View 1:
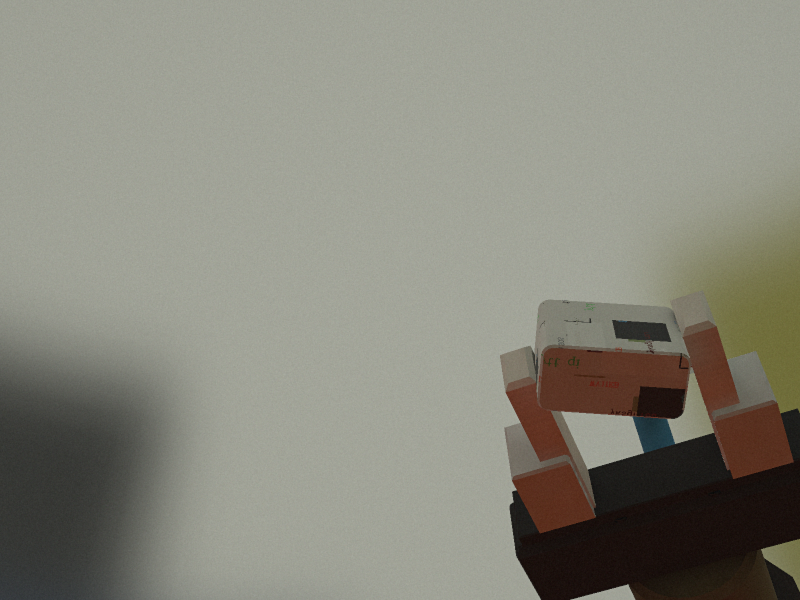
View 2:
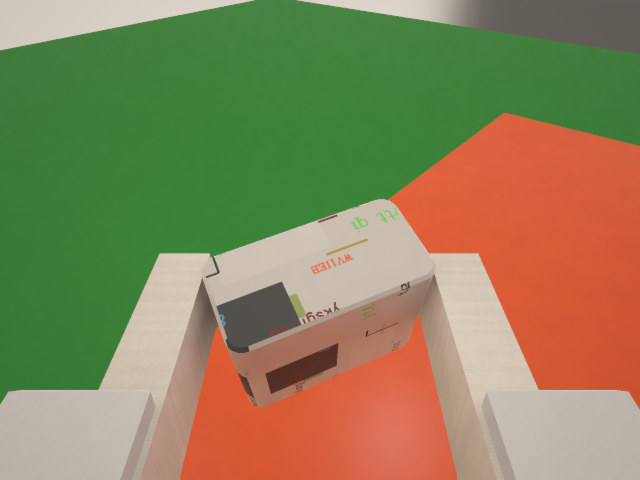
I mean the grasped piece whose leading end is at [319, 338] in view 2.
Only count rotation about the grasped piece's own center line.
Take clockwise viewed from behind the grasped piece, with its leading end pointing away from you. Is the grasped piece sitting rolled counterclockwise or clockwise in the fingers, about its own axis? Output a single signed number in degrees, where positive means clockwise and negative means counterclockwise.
-24
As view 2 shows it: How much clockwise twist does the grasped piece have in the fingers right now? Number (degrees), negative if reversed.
-24
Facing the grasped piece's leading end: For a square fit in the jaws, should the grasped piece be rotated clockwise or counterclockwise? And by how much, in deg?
Counterclockwise, 24 degrees
